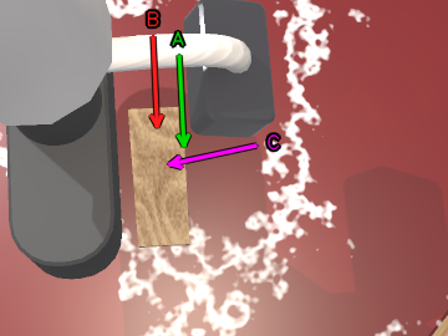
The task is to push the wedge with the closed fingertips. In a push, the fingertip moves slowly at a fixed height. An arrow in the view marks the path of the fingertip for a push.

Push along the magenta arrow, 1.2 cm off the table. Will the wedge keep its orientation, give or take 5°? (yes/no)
yes
